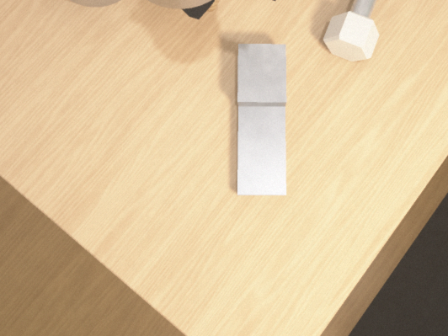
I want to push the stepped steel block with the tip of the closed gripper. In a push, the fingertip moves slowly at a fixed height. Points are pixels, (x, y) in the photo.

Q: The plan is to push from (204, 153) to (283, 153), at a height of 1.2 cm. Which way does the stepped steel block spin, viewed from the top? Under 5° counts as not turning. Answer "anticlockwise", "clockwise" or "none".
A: anticlockwise
